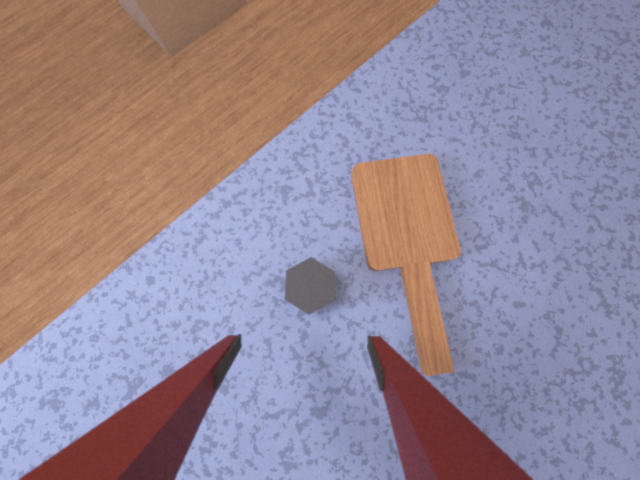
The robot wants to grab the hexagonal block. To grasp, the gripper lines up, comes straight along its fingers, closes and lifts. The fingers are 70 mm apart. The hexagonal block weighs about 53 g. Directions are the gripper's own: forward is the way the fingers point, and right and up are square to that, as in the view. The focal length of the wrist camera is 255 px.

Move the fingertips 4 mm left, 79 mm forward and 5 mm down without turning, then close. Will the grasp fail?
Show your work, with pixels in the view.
Open fingertips: (265, 296) and (346, 297)
Their height above the table: 43 mm
Way in: clear.
Between the pads: nothing. They close 8 mm short of it.
Answer: Yes.
